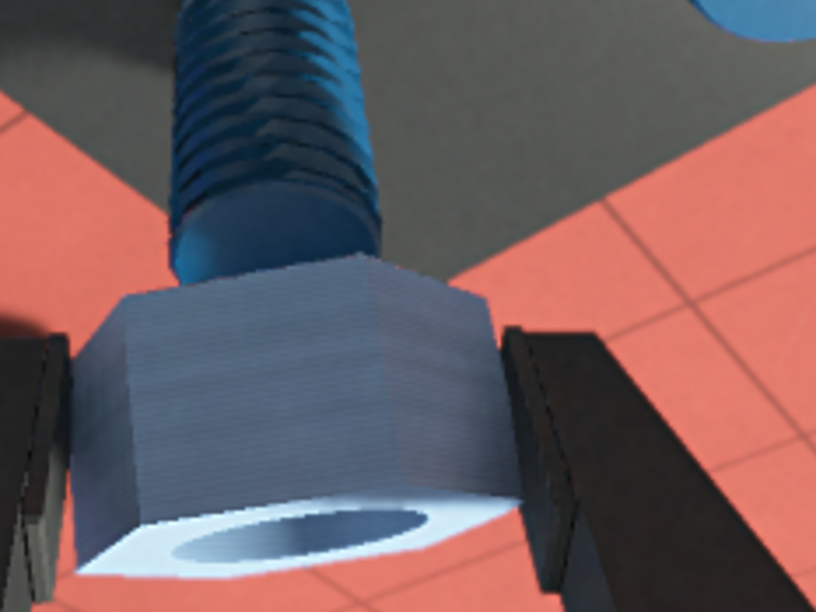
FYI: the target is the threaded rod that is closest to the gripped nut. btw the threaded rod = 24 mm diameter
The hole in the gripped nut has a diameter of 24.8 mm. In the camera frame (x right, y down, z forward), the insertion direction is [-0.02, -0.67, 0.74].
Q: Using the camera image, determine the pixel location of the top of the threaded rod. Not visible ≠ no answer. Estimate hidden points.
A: (276, 261)
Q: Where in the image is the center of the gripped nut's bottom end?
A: (271, 332)
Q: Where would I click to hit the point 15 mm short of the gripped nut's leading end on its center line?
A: (292, 480)
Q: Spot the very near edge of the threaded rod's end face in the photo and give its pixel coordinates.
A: (272, 191)
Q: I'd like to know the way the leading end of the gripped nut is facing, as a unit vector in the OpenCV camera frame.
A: [-0.12, -0.88, 0.46]
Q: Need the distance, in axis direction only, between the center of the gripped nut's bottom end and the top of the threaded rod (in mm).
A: 9.6
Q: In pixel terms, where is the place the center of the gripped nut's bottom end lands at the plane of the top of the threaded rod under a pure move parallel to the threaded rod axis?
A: (268, 261)
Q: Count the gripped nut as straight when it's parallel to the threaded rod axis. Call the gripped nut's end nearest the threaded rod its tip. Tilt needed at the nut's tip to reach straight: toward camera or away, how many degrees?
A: Away, 21.0°
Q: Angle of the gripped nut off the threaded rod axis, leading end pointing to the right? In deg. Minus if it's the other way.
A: -5.0
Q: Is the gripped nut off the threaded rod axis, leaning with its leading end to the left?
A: yes
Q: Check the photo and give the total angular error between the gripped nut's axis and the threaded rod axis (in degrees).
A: 21.5
